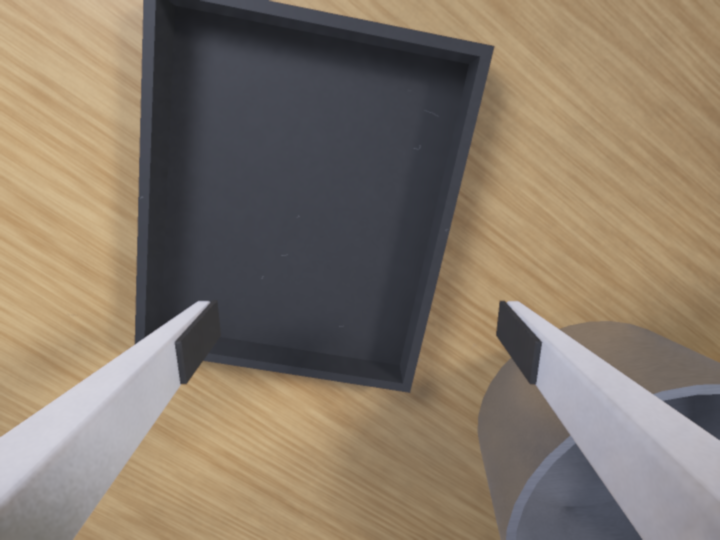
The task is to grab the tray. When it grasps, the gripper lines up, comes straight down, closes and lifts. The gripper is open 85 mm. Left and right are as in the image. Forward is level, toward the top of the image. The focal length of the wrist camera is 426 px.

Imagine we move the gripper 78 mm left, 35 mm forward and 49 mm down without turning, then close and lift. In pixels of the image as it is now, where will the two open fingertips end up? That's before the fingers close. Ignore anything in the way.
(50, 184) and (267, 185)

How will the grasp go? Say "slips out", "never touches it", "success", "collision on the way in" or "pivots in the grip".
success
